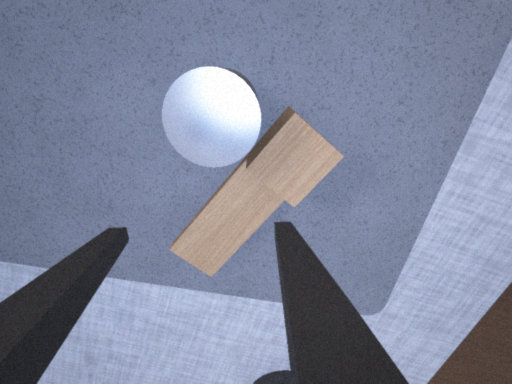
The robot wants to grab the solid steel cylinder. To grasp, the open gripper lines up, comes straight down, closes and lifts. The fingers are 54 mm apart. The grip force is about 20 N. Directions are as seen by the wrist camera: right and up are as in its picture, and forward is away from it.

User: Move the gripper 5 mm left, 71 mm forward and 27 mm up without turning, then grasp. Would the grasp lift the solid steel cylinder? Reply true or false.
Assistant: false

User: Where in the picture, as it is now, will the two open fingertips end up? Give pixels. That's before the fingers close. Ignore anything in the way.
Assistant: (169, 172) and (258, 168)

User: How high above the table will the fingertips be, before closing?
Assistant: 75 mm
